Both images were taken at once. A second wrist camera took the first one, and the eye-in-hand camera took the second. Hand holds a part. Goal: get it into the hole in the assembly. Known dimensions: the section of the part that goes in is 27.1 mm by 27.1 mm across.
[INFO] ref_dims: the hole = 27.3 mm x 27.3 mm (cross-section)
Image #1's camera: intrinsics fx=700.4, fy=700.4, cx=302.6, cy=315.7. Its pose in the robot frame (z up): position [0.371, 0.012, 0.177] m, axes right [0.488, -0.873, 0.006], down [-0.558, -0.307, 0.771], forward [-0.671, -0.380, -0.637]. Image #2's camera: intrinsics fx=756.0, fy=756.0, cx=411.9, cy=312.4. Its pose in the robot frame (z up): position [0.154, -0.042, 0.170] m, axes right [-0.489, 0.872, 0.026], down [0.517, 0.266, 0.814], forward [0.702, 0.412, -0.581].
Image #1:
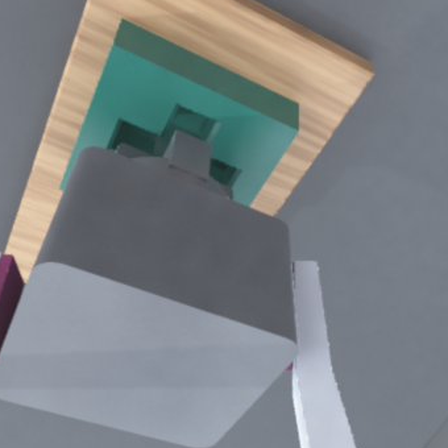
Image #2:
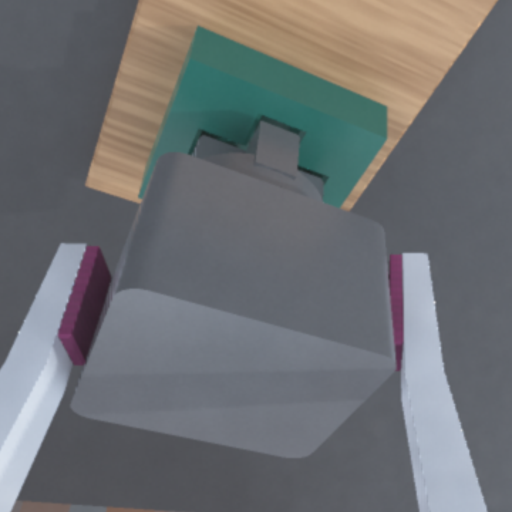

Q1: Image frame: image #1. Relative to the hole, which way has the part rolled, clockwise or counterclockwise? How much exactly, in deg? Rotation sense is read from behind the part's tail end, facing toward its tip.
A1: 0°
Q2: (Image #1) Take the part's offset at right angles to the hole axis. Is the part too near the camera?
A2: No
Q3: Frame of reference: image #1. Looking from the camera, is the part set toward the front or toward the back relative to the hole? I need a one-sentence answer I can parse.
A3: It is set toward the back.
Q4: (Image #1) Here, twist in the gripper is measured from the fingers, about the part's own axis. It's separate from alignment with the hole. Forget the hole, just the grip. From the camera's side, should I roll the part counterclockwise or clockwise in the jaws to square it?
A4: counterclockwise
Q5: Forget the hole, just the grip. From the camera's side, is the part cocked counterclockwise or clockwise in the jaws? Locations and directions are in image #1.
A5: clockwise
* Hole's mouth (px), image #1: [174, 161]
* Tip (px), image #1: [172, 177]
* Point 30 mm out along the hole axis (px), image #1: [157, 255]
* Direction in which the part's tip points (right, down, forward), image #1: [-0.01, -0.77, 0.63]
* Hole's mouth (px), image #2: [258, 169]
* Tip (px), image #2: [257, 169]
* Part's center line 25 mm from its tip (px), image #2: [245, 260]
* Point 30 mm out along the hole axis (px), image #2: [243, 277]
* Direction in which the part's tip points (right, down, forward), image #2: [-0.03, -0.81, 0.58]
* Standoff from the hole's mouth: 2.8 mm
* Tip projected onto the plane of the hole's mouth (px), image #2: [258, 160]
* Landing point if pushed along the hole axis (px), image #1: [173, 170]
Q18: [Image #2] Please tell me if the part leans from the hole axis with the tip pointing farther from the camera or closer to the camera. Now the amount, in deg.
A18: 0°
